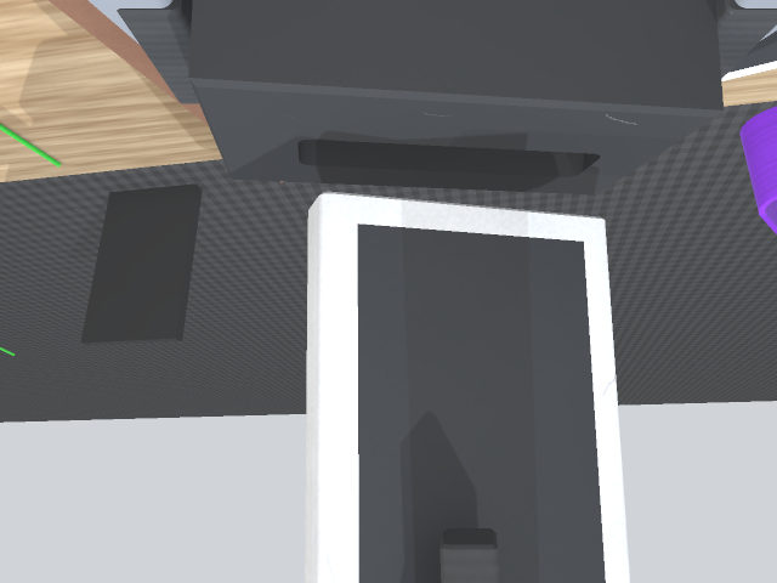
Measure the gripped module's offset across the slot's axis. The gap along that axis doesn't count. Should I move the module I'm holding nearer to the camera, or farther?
I should move it farther.

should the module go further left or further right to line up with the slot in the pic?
further left

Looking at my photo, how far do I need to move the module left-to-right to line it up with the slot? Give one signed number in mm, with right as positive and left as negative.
-2.4 mm
